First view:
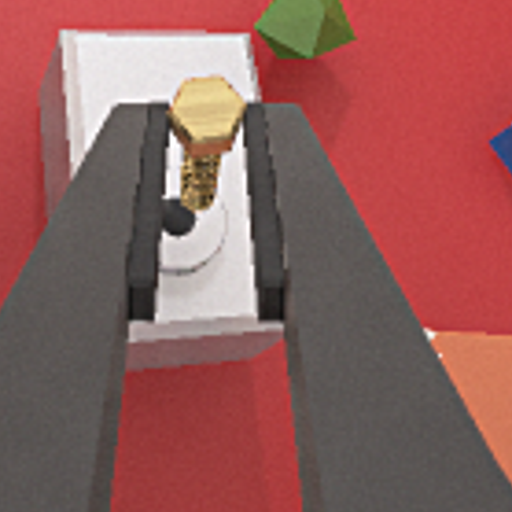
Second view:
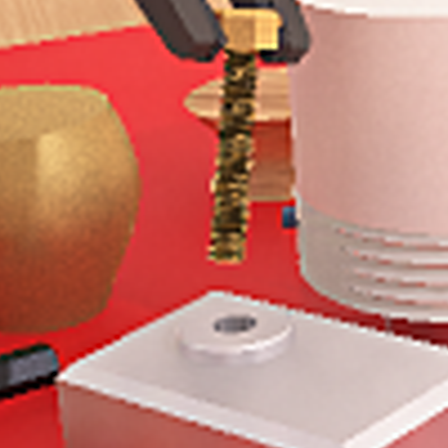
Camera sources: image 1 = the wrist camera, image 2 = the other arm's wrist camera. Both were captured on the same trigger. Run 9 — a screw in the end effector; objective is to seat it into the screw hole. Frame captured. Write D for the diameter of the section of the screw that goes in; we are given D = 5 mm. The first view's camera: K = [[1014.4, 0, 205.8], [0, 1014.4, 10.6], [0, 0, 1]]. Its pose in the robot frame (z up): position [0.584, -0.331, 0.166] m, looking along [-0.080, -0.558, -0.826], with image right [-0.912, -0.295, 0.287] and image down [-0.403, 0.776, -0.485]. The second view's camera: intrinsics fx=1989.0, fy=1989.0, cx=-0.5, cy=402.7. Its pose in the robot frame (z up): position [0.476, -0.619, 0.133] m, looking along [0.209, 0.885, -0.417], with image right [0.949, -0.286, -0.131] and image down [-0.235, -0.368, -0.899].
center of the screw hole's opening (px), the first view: [176, 216]
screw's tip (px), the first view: [197, 195]
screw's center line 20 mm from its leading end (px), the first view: [203, 145]
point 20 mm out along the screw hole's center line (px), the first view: [217, 167]
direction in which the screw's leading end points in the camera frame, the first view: [-0.04, 0.46, 0.89]
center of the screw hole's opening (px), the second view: [234, 324]
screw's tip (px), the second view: [226, 259]
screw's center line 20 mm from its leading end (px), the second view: [237, 106]
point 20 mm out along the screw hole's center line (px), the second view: [222, 182]
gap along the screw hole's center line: 9.5 mm
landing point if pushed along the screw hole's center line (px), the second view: [232, 325]
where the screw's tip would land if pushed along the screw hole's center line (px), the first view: [179, 216]

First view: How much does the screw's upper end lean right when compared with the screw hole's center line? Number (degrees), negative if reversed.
-14

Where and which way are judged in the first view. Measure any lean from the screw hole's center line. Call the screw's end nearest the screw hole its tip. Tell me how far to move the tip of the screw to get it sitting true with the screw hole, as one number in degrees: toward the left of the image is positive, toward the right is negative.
14°

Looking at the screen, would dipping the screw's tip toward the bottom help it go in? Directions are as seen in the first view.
Yes

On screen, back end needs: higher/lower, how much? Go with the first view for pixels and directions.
Higher, 3°

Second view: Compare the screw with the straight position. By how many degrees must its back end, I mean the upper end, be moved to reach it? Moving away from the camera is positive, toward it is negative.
-11°

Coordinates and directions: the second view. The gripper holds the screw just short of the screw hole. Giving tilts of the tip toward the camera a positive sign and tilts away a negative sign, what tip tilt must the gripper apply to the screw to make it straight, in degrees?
-11°
